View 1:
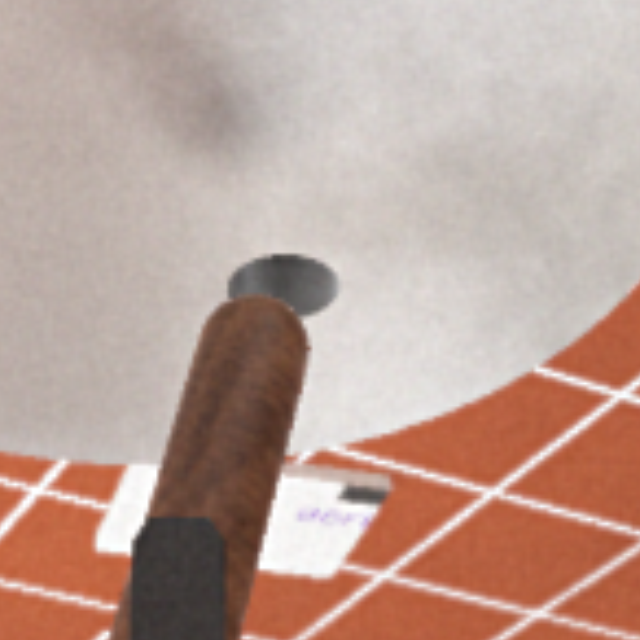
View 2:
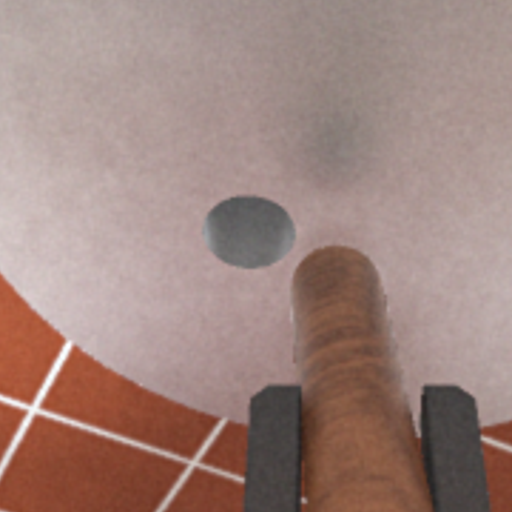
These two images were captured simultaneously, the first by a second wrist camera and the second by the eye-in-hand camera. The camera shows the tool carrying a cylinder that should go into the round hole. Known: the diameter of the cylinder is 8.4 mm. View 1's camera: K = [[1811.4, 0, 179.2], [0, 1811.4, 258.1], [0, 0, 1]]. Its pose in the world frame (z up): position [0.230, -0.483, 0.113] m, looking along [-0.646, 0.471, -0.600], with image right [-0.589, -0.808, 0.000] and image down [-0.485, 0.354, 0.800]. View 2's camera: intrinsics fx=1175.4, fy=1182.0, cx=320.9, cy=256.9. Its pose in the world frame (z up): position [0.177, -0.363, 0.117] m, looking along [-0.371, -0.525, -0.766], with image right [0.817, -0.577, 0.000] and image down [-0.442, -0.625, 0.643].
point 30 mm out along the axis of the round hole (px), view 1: [297, 626]
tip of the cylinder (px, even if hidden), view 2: [333, 270]
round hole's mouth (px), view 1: [283, 288]
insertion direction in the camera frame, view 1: [0.00, -0.80, 0.60]
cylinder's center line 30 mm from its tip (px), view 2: [362, 463]
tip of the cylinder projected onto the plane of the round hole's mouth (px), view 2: [332, 218]
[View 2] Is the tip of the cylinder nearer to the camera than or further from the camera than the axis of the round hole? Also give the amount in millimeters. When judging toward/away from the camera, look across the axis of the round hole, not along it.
nearer, 2.2 mm
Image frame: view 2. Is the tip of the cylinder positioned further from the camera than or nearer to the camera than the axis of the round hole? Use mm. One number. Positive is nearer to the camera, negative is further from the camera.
2.2
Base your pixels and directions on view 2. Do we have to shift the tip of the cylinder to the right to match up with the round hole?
no
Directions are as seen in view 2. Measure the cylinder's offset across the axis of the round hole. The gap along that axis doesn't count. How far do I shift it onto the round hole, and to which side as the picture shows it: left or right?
8.2 mm to the left
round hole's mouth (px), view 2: [249, 233]
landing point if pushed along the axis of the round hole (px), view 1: [262, 226]
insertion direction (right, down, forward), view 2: [0.00, -0.64, 0.77]
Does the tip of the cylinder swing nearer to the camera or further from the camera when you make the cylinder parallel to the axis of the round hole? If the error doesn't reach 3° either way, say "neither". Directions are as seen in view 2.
nearer
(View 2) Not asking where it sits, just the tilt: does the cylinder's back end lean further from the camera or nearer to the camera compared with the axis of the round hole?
nearer
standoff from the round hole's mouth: 7.9 mm
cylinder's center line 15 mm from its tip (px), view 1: [220, 470]
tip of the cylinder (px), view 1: [265, 308]
